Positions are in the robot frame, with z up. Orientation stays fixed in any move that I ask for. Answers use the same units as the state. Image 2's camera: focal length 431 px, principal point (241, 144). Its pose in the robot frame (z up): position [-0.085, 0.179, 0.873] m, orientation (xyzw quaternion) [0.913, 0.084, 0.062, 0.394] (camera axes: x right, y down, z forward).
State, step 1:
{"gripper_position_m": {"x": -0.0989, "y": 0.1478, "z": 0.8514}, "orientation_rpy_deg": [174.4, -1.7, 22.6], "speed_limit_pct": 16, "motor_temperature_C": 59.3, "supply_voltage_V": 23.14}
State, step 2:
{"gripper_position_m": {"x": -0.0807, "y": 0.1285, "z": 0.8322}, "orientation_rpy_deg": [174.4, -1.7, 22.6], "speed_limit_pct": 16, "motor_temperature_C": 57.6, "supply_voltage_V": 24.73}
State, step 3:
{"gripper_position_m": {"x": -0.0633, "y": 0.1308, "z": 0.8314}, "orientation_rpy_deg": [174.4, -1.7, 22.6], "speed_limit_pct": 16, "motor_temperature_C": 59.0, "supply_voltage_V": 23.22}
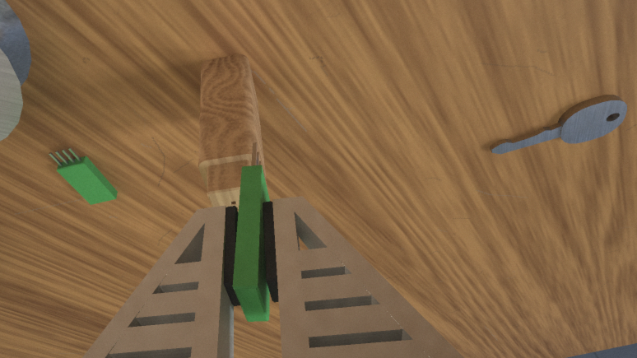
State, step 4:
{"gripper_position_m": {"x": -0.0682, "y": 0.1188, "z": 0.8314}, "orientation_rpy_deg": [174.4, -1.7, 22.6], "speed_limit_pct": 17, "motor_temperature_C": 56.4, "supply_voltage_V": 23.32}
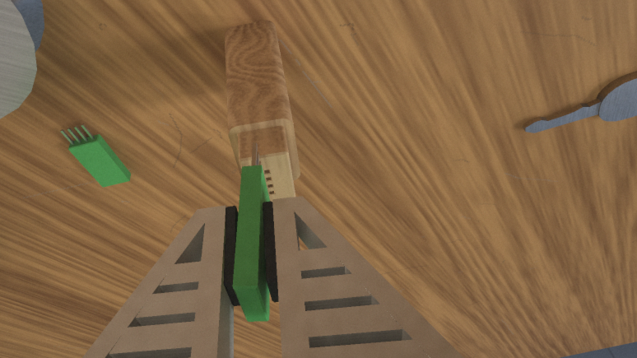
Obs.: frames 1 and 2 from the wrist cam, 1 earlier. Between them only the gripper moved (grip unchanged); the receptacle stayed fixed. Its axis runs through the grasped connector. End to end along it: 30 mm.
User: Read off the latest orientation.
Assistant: [174.4, -1.7, 22.6]

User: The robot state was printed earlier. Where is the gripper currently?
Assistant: {"x": -0.0682, "y": 0.1188, "z": 0.8314}

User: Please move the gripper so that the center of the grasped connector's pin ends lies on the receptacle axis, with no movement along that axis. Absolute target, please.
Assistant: {"x": -0.0632, "y": 0.1089, "z": 0.8314}
